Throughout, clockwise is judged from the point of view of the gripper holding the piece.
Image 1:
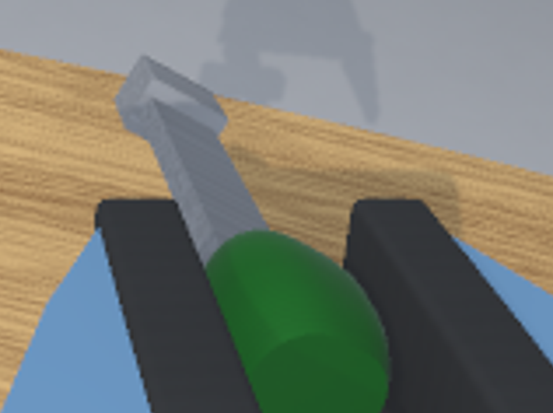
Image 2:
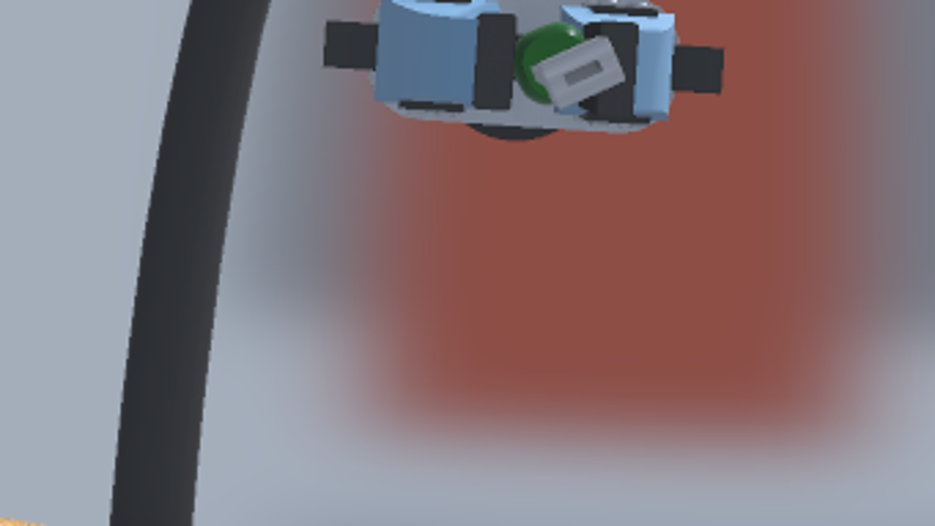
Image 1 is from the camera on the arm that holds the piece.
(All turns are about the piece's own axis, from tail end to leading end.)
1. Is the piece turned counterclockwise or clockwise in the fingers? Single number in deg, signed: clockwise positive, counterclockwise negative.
+28
